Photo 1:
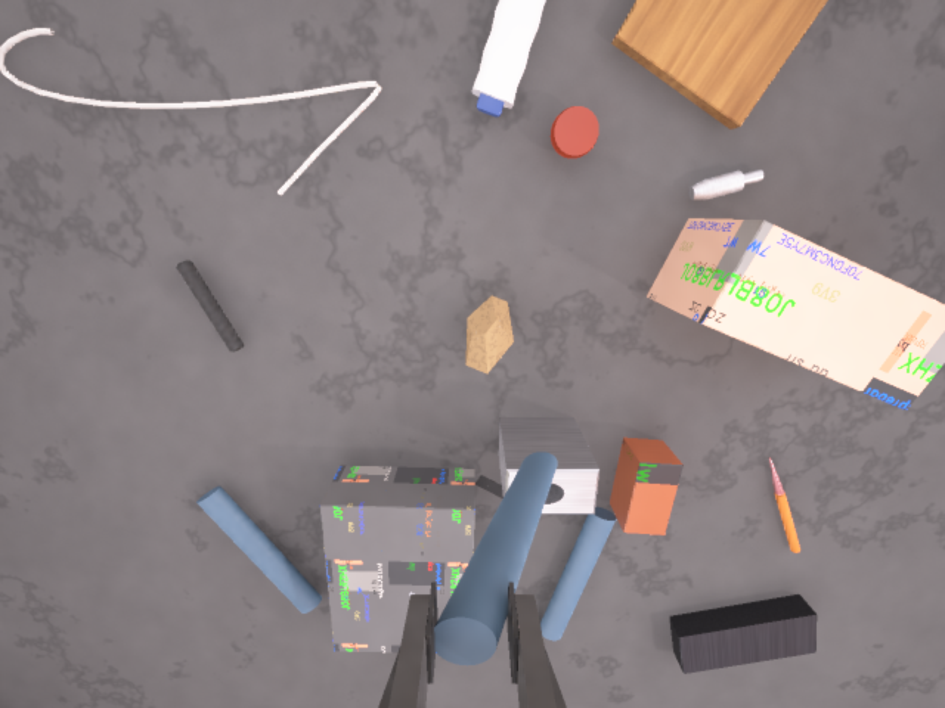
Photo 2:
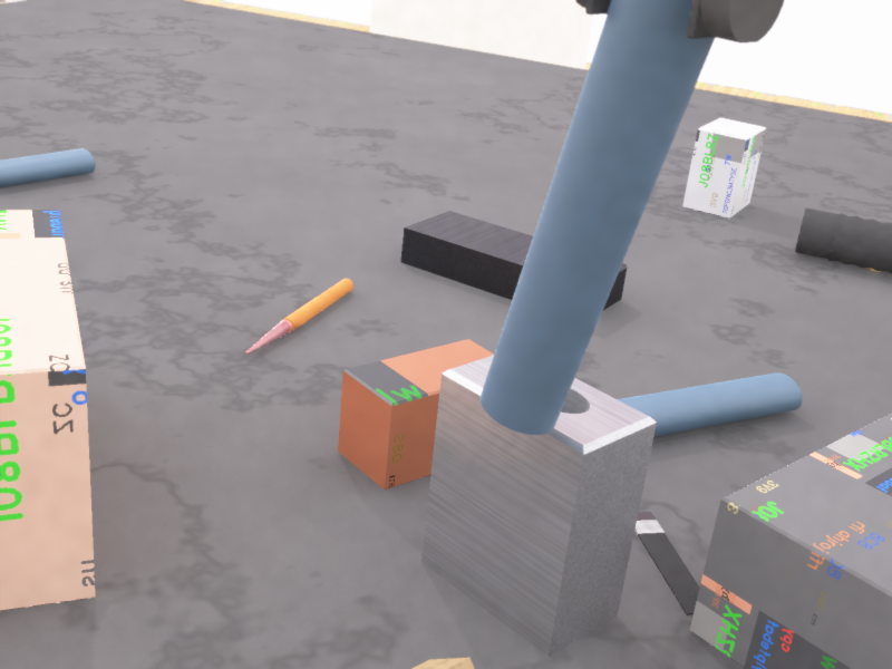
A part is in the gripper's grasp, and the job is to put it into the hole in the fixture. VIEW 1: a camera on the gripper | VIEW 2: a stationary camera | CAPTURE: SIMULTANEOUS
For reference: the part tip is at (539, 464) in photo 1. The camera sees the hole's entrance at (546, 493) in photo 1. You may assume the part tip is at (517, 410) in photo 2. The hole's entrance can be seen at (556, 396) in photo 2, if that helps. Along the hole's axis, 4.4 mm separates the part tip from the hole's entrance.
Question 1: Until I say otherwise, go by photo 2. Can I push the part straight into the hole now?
No. Swing the part's rear end 8.9° left and 18.5° to the far side, pivoting on its tip. Turn it 26.4° clockwise, as seen from its rear end. Shift the part 7.9 mm right and 17.7 mm to the far side. Then push it straight in.
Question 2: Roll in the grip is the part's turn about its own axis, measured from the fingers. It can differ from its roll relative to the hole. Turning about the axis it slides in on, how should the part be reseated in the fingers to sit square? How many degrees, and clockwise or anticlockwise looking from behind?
24.9 degrees clockwise
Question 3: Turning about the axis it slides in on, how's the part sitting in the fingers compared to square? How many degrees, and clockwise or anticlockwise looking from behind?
24.9 degrees anticlockwise
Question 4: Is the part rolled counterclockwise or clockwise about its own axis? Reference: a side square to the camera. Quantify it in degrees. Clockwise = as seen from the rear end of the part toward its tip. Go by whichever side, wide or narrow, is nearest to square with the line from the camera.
6.1° clockwise
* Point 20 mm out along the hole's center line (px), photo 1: (553, 522)
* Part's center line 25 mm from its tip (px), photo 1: (528, 489)
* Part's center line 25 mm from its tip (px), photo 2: (548, 326)
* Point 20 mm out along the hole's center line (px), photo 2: (569, 316)
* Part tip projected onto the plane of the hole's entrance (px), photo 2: (515, 428)
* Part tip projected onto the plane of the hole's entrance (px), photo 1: (537, 459)
